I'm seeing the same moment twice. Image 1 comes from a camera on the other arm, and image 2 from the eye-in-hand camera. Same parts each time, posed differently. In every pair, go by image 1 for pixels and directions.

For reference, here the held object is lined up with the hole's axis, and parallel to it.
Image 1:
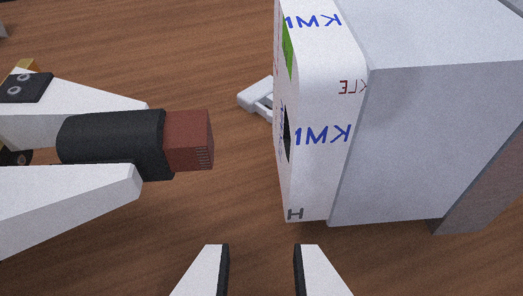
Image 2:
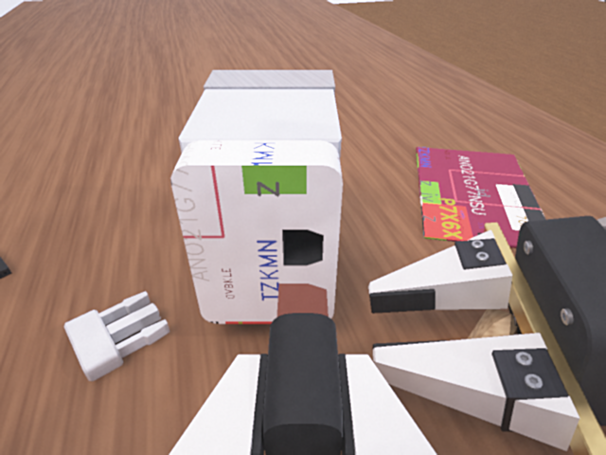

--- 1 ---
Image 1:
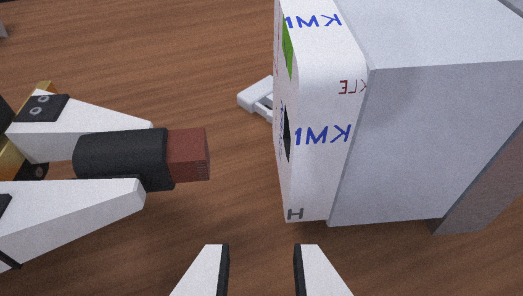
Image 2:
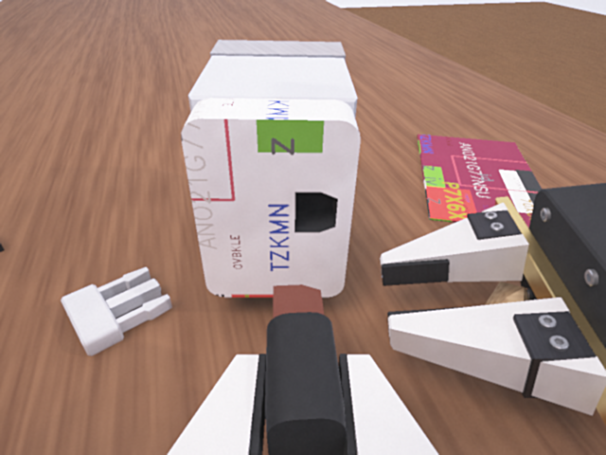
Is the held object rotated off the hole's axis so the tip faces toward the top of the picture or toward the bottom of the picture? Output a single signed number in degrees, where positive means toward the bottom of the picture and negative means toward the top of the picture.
-1
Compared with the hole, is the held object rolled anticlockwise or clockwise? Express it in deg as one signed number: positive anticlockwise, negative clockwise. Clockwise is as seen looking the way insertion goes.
+1
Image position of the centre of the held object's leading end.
(207, 156)
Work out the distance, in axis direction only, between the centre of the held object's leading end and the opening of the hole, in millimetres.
30.4 mm

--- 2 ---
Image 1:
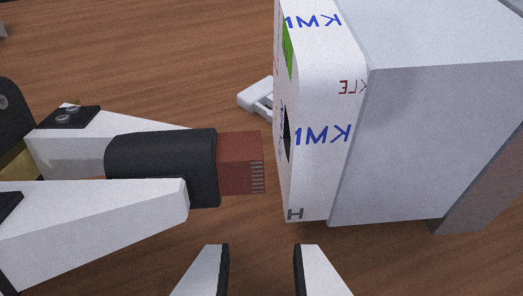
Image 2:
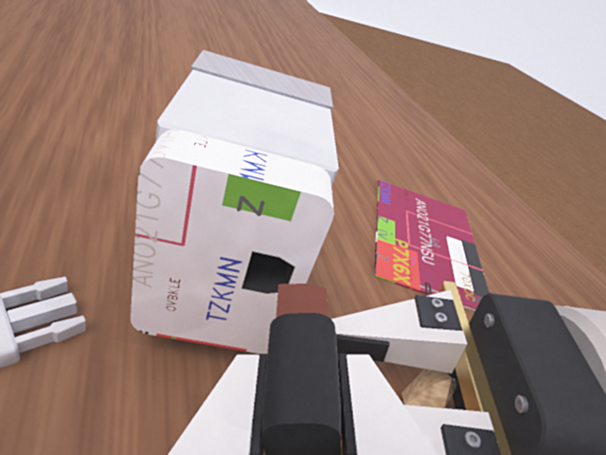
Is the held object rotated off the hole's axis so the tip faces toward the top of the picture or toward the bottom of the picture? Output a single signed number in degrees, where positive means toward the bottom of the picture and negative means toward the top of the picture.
+1
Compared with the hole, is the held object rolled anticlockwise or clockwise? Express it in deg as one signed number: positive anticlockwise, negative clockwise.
+19
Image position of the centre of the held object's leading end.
(262, 164)
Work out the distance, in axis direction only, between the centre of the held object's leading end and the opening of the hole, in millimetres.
9.5 mm

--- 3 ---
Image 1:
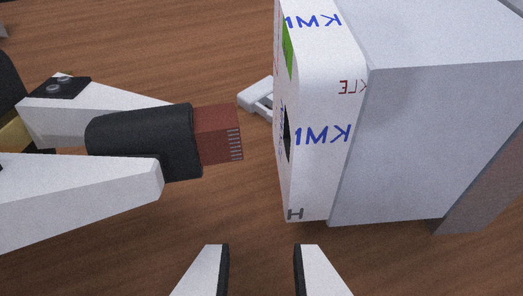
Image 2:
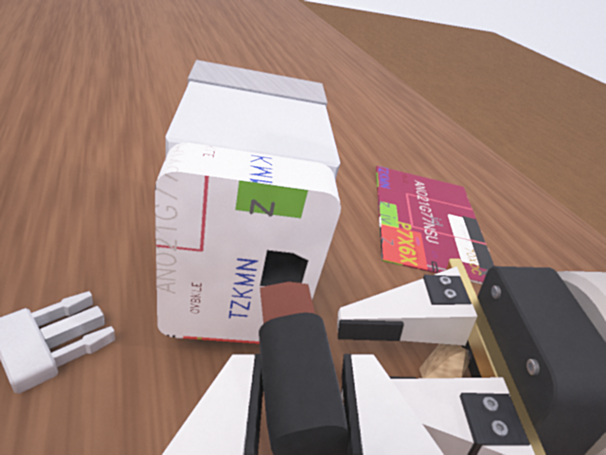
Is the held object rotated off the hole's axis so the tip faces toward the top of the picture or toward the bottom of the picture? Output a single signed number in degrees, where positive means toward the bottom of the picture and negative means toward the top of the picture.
-5
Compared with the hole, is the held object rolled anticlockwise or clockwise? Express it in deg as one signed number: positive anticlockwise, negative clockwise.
+18
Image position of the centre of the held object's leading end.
(239, 133)
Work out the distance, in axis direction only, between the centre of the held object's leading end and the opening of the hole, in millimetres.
16.6 mm
